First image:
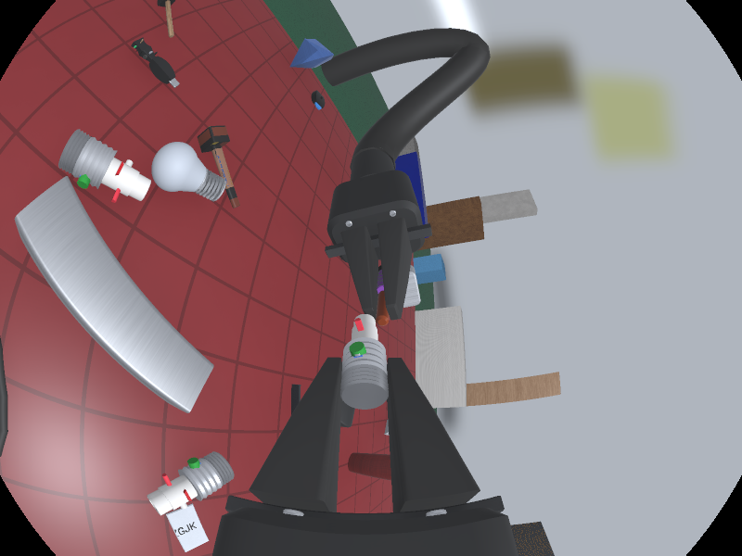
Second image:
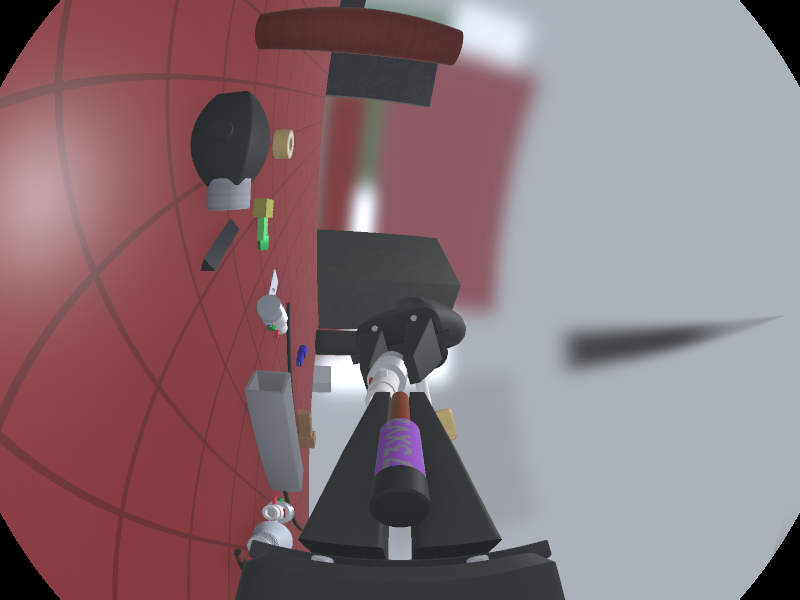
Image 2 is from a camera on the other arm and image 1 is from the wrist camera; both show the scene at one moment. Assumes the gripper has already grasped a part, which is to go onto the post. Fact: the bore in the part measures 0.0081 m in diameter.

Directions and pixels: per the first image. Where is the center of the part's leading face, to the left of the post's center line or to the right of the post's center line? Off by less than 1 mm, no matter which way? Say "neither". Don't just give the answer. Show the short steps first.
Leading end at (364, 322), post at (382, 322)
Gap along the axis ≈ 0.7 mm
Pushed straight on, it lands at (364, 321)
Its miss has a component of 17.2 px left
Scale that way ≈ 1.7 px/mm
Offset = 17.2 / 1.7 = 10.1 mm
Final answer: Left

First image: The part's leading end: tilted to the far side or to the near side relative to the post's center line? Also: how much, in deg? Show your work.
Leading end at (364, 322)
50 mm back along its center line: (364, 388)
If it were straight, that would be at (353, 388)
The difference has a component of 0.8 px to the near side
At about 1.39 px/mm, that's 0.8 / 1.39 = 0.6 mm
Its tail end leans asin(0.6 / 50) = 1° that way, so its leading end points to the far side
Final answer: Far side, 1°

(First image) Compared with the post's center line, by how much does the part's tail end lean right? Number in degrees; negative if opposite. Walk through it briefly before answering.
Leading end at (364, 322)
50 mm back along its center line: (364, 388)
If it were straight, that would be at (353, 388)
The difference has a component of 10.6 px right
At about 2.28 px/mm, that's 10.6 / 2.28 = 4.6 mm
Its tail end leans asin(4.6 / 50) = 5° that way, so its leading end points left
Final answer: 5

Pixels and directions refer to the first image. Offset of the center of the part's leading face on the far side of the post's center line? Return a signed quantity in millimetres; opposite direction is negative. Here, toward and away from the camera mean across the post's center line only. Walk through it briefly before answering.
Leading end at (364, 322), post at (382, 322)
Gap along the axis ≈ 0.7 mm
Pushed straight on, it lands at (364, 321)
Its miss has a component of 1.5 px to the far side
Scale that way ≈ 1.36 px/mm
Offset = 1.5 / 1.36 = 1.1 mm
Final answer: 1.1
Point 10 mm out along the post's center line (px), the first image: (381, 332)
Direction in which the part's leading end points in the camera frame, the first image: [-0.02, -0.44, 0.90]
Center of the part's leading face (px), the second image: (378, 402)
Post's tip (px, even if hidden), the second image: (399, 398)
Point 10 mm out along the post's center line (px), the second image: (399, 390)
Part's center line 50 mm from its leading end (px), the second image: (391, 368)
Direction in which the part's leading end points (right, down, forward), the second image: [-0.09, 0.07, -0.99]
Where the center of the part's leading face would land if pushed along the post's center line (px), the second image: (378, 402)

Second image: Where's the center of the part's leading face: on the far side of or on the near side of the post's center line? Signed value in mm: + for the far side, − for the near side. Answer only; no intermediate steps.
3.3

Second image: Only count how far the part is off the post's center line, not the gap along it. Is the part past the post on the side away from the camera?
Yes

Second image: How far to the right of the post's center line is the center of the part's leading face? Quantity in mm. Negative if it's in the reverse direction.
-9.6

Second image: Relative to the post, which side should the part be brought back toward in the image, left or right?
Right
